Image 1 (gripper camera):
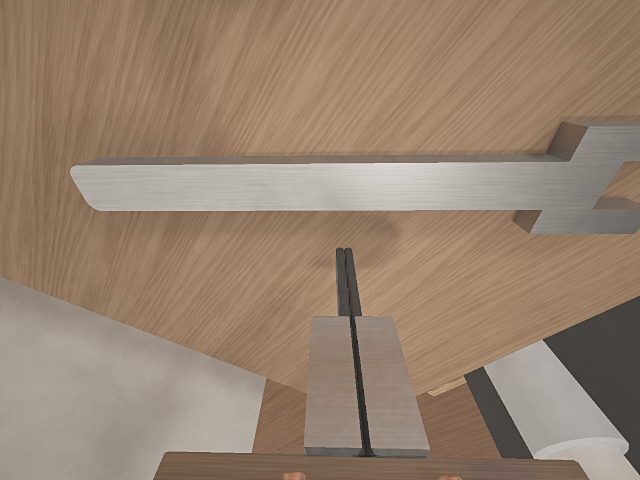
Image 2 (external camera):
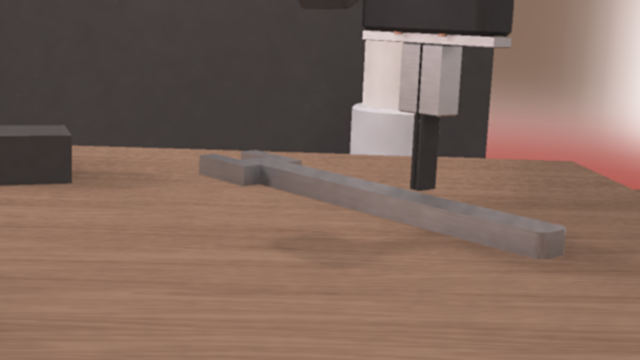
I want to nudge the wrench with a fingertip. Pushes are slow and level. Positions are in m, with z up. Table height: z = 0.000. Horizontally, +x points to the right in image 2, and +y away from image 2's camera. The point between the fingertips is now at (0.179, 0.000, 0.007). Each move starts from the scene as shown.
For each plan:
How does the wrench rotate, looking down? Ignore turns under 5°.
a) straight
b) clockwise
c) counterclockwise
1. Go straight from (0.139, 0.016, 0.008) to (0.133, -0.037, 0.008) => a
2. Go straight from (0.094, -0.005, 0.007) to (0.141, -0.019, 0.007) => a
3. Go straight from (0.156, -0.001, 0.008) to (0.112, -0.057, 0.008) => b
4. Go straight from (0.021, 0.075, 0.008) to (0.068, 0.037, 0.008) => a
